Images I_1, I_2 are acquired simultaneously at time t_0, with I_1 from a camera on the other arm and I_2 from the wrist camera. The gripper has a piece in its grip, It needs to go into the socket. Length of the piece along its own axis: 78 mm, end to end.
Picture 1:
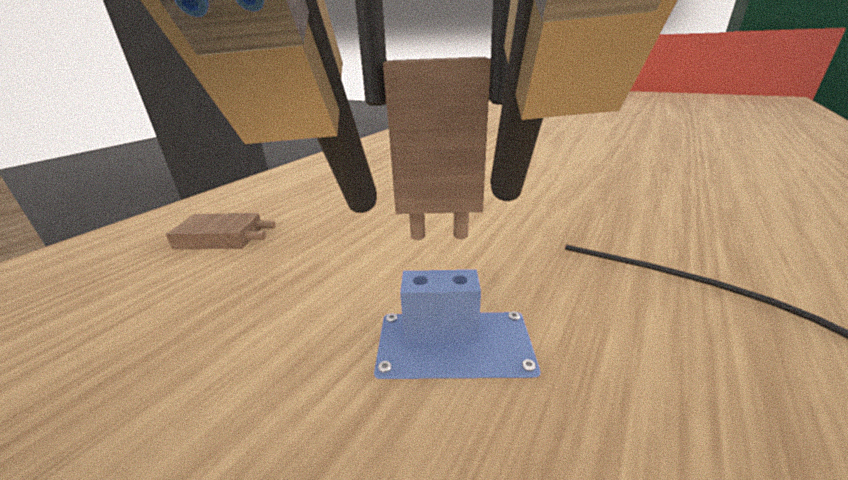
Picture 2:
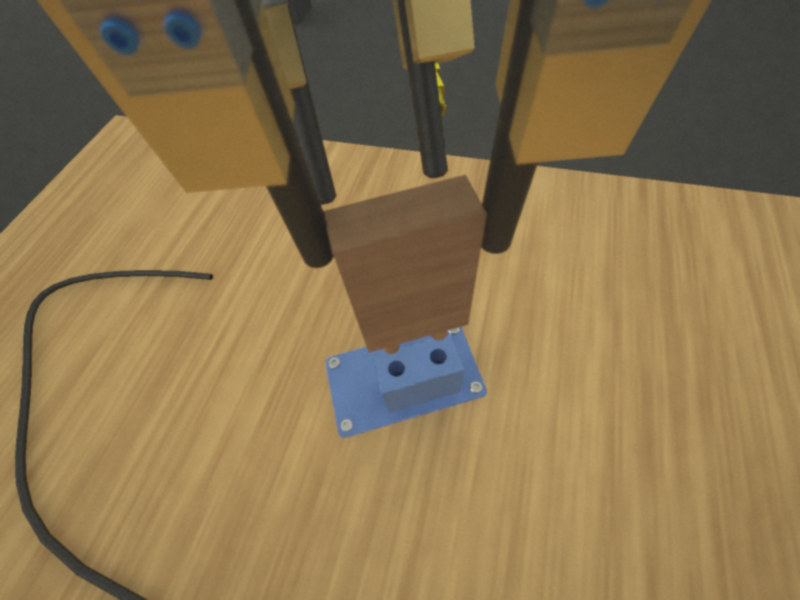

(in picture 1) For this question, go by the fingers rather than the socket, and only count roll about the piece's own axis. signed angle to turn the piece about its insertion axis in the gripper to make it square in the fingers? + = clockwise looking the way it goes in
+12°
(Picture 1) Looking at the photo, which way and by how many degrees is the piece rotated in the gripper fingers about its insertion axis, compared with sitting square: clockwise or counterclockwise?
counterclockwise, 12°
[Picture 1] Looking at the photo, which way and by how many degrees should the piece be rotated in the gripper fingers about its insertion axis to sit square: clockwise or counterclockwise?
clockwise, 12°
